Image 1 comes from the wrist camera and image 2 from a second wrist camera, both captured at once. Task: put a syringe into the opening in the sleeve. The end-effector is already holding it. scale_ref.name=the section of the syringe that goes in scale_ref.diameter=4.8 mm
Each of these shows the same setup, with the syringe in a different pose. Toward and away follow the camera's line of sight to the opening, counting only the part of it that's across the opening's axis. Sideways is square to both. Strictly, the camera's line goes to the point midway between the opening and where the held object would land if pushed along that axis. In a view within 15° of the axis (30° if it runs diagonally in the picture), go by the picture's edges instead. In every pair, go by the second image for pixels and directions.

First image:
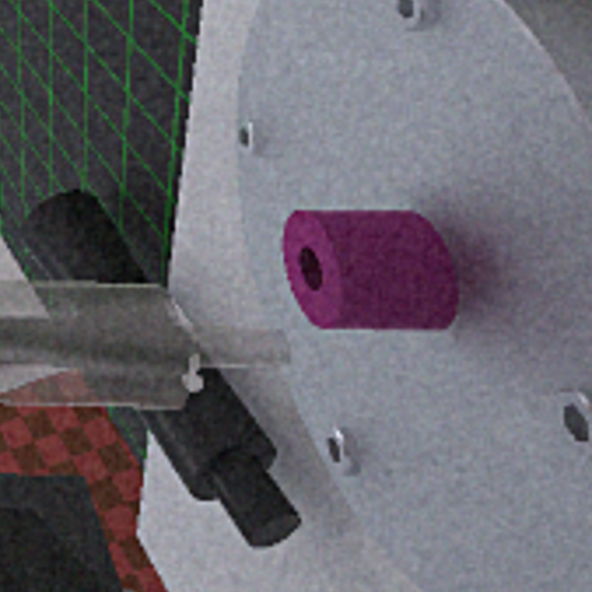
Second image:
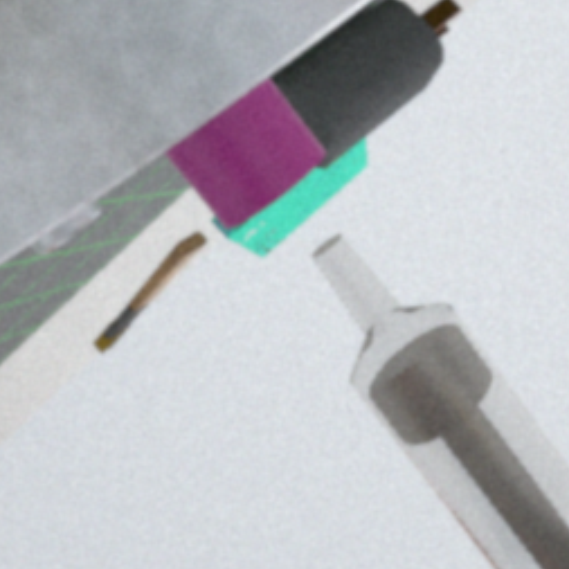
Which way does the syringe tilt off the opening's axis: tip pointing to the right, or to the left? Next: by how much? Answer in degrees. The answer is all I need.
1° right
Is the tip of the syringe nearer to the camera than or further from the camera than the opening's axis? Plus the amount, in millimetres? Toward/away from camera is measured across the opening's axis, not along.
9.1 mm nearer
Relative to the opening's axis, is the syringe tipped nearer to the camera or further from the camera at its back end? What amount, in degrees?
0°
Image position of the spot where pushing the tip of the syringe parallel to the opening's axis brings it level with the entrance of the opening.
(288,196)

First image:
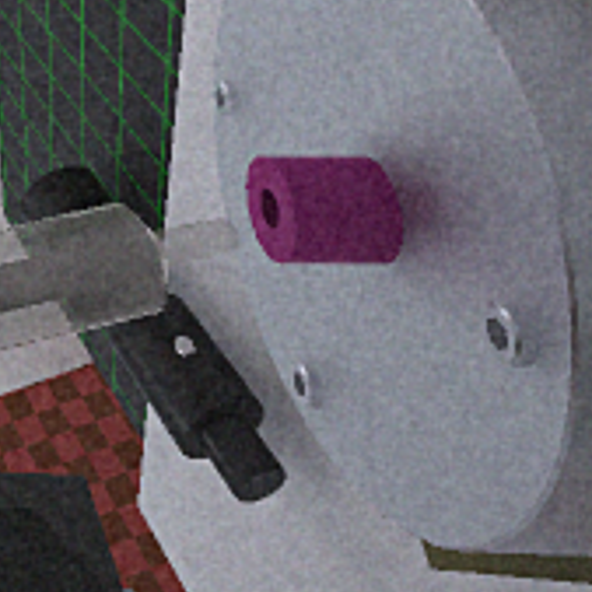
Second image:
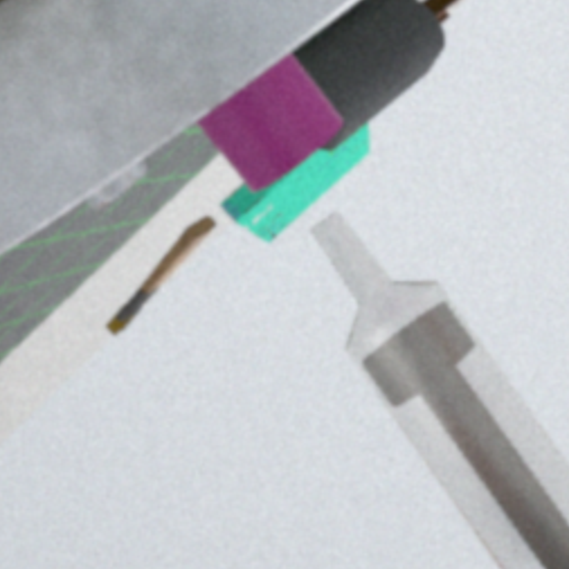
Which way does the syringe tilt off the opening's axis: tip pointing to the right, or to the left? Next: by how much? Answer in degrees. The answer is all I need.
3° right
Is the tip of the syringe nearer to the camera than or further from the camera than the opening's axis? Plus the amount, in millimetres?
4.6 mm nearer
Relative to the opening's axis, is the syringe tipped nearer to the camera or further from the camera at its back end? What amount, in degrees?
15° nearer
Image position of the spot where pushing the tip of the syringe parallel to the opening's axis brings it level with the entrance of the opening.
(285,172)
